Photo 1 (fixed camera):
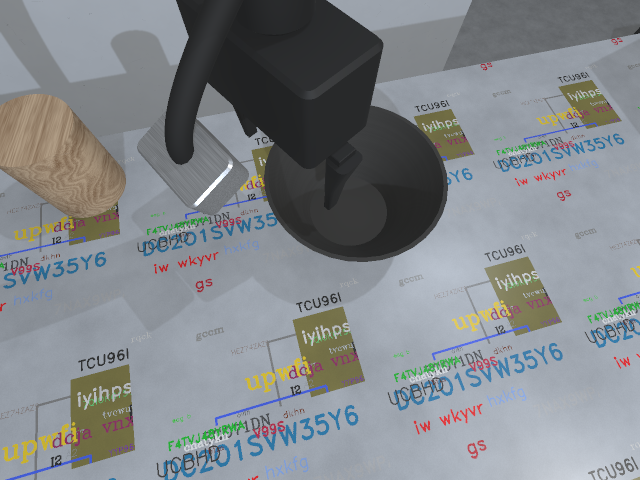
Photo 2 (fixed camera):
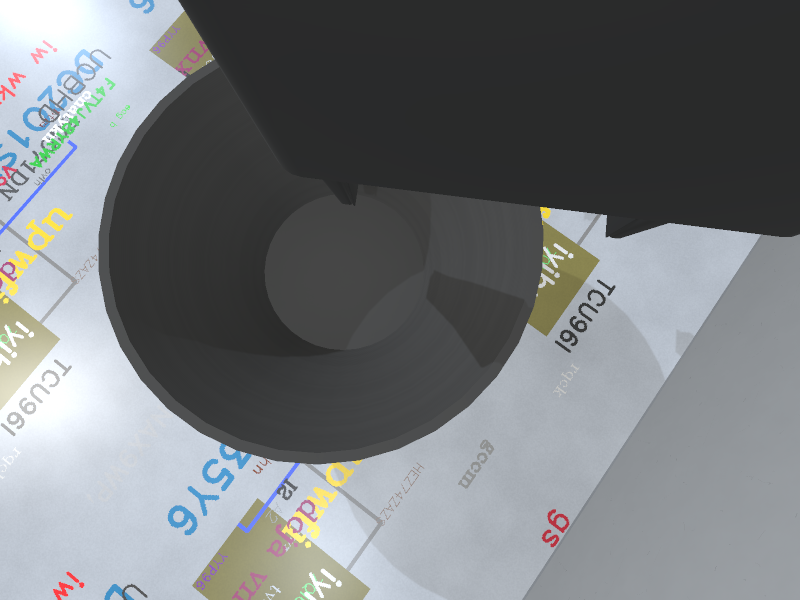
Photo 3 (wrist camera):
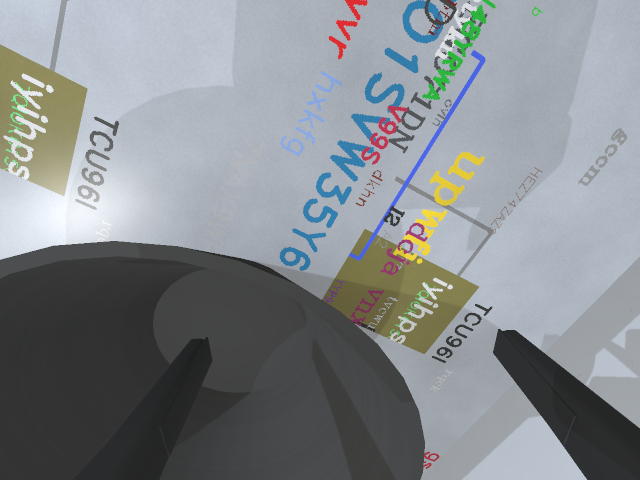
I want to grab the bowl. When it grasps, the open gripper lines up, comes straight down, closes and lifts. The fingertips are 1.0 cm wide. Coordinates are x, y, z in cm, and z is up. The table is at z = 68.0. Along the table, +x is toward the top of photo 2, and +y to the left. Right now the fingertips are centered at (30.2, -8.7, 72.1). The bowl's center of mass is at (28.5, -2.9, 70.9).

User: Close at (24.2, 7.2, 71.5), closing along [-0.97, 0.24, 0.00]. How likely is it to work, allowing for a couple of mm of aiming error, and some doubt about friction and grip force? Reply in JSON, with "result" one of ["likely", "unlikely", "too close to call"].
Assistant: {"result": "unlikely"}
